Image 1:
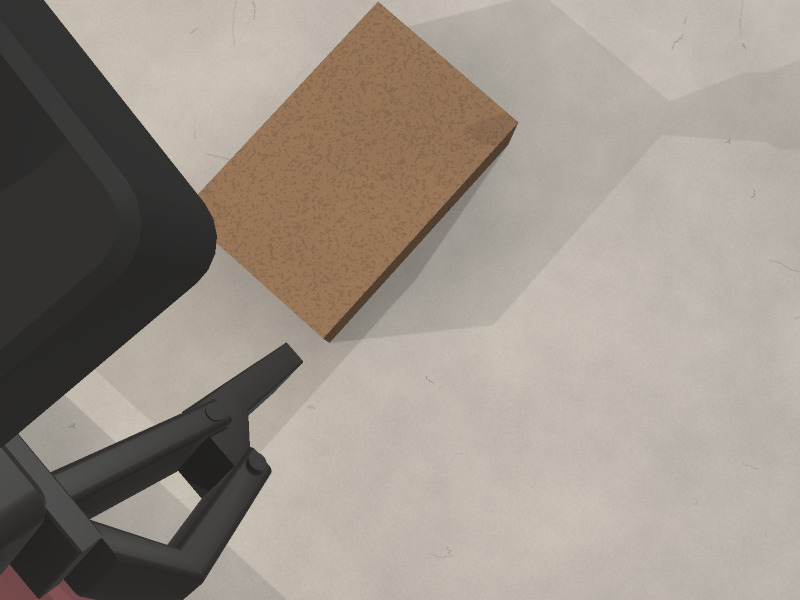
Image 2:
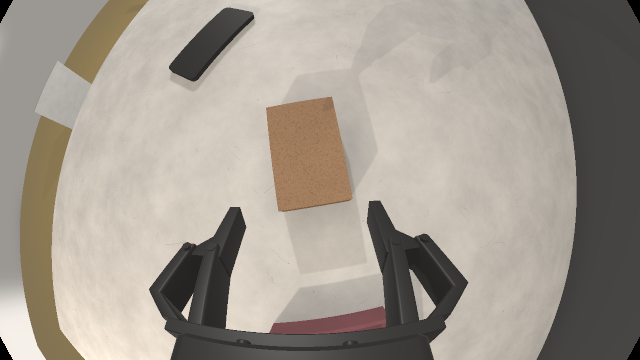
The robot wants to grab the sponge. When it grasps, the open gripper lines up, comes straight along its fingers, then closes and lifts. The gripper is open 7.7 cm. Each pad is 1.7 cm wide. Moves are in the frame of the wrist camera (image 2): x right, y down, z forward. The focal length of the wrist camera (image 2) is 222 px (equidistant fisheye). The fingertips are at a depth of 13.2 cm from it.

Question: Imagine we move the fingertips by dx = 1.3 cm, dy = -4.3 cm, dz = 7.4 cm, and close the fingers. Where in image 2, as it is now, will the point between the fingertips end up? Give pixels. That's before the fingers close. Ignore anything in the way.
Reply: [324, 156]

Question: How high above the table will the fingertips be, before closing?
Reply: 1.8 cm

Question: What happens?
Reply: A finger hits the sponge on the way in.
